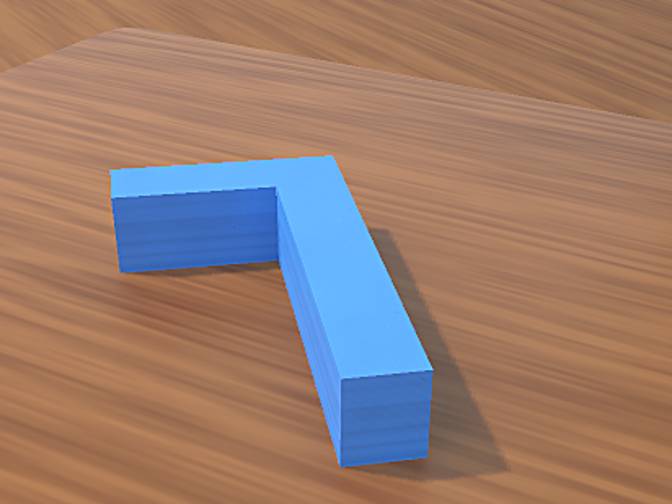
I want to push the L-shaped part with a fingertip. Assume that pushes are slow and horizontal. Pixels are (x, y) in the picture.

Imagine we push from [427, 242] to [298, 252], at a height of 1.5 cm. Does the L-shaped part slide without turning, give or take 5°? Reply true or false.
true
